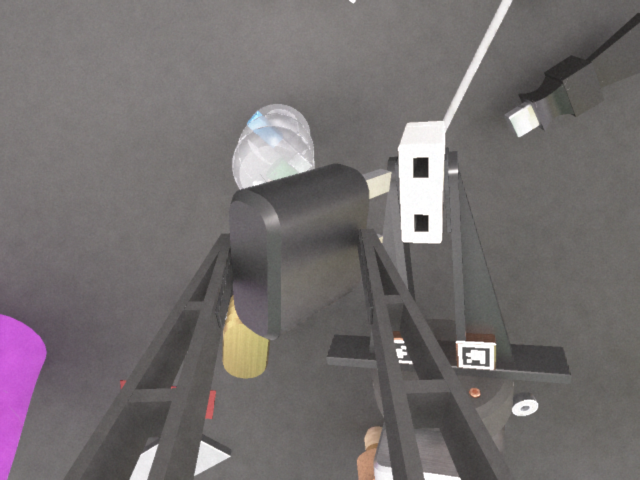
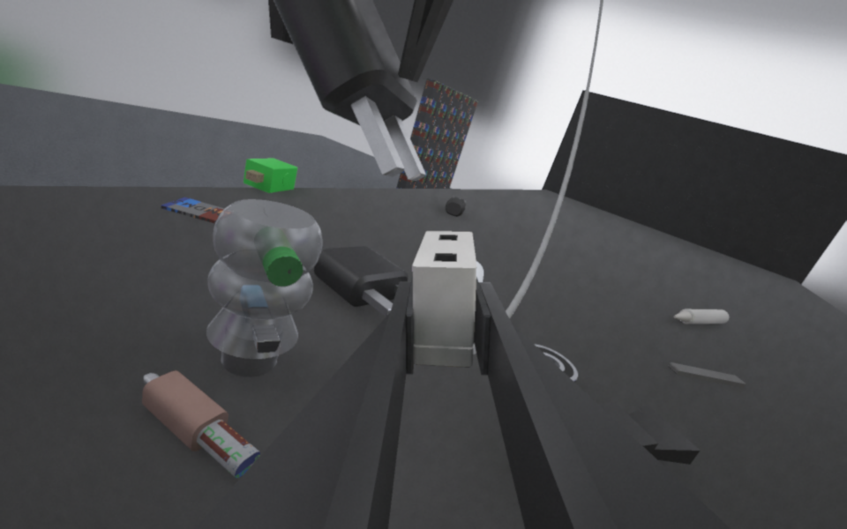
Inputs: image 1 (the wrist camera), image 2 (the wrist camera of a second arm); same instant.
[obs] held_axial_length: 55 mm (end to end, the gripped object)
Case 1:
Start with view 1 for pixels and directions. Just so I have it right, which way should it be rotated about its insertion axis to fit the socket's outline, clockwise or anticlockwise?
Anticlockwise
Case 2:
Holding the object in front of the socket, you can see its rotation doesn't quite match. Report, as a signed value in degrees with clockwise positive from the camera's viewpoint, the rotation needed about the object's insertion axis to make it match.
-7 degrees
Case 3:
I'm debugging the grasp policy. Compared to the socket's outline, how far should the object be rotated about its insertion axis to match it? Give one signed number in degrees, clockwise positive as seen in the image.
-7°
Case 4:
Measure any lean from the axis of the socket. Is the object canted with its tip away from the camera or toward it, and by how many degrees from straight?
Tip away from the camera, 5°
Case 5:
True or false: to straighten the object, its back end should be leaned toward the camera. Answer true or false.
false
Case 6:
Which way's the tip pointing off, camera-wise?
Away from the camera.
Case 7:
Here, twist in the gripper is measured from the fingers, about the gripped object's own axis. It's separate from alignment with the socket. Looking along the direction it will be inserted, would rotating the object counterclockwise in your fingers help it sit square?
Yes
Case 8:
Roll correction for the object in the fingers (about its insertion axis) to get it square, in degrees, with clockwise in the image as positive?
-6°
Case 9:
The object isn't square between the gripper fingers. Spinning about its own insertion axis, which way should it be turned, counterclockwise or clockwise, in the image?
counterclockwise
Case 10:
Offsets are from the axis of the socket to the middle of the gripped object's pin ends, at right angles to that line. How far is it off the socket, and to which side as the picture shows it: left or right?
11.6 mm to the left
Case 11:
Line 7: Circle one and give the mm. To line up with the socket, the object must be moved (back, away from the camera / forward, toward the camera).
Back, away from the camera, 0.9 mm
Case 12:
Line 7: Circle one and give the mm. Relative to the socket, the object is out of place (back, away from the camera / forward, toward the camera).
Forward, toward the camera, 0.9 mm
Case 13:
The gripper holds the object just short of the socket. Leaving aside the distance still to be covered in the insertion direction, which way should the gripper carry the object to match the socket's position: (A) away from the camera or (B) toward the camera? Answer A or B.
A
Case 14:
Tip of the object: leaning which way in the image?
Right
